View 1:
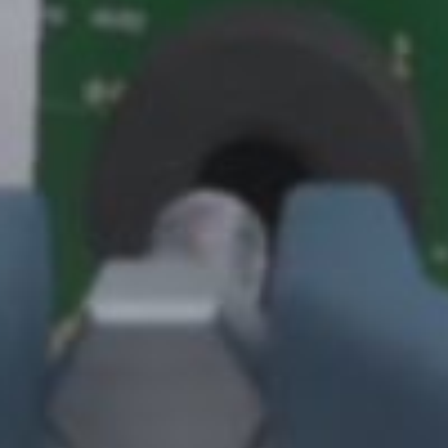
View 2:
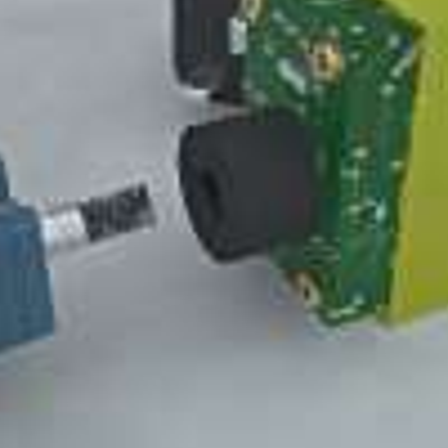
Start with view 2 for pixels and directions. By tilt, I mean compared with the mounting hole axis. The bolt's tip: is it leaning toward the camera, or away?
toward
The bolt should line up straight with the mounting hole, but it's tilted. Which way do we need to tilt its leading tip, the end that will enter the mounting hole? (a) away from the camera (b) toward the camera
a
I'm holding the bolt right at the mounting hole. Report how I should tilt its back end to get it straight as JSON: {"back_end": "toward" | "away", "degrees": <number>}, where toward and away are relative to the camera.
{"back_end": "toward", "degrees": 2.7}
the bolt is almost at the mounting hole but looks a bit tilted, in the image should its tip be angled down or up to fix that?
its tip should be angled down.
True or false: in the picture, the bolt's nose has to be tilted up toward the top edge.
False
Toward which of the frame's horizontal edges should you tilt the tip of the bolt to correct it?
Toward the bottom edge
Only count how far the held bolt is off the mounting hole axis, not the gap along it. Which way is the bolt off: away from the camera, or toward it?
away
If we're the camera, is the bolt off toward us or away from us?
away from us
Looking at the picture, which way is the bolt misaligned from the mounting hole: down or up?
Up
